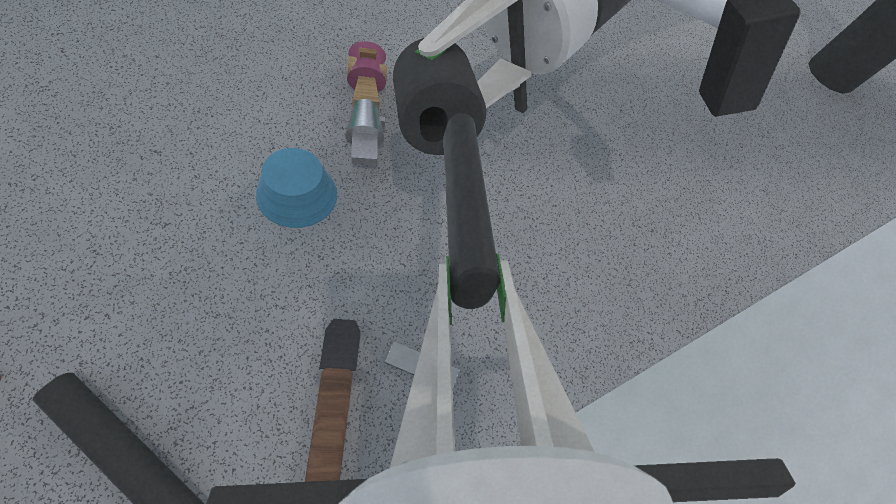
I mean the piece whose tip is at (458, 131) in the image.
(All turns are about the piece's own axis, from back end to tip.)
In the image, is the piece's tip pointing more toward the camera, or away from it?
Away

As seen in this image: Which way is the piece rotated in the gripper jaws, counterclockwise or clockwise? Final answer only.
Clockwise

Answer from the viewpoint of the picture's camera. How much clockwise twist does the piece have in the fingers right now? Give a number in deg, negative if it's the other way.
20

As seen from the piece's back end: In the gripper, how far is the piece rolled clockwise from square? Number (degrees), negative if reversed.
20
